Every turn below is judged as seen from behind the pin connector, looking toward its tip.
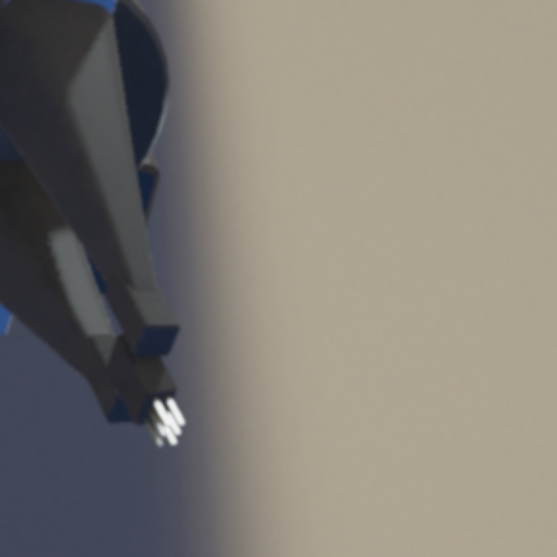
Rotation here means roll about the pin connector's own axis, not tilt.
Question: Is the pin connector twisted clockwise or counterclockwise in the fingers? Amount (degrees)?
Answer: 5° clockwise
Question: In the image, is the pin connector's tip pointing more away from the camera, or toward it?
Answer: toward
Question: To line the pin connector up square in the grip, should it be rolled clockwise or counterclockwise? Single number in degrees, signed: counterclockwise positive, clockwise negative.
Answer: +5
